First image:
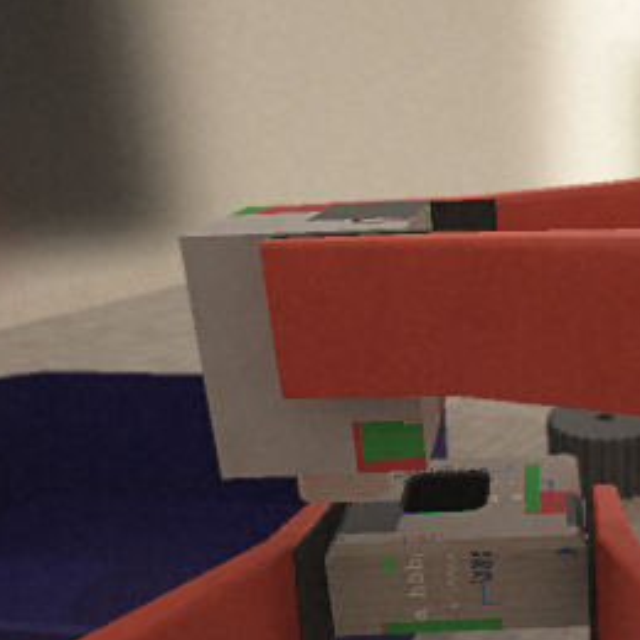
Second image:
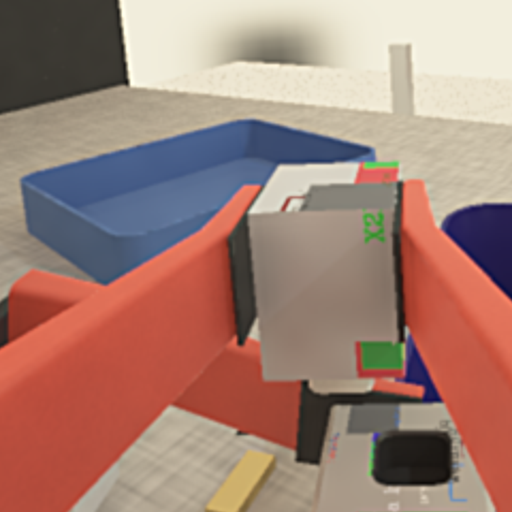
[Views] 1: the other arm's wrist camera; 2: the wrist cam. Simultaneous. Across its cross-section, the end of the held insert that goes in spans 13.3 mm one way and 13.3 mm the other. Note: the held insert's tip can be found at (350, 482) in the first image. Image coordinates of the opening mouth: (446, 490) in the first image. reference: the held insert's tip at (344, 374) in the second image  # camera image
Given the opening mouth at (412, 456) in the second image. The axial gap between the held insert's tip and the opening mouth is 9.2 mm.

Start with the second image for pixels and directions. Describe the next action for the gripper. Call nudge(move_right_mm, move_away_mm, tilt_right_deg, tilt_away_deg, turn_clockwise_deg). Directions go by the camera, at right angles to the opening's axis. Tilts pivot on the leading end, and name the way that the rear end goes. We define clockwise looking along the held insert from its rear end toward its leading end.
nudge(12.6, -14.2, 0, 0, 0)
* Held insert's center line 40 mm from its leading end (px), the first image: (318, 225)
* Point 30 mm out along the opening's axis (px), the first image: (432, 326)
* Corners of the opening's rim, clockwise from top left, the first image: (411, 474), (487, 471), (483, 508), (400, 511)
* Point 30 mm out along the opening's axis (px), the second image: (404, 310)
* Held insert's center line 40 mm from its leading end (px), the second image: (331, 190)
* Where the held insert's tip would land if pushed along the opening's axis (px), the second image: (347, 414)
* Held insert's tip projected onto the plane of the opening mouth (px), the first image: (357, 535)

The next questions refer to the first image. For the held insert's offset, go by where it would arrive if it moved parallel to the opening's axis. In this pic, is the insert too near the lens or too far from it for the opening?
Too near
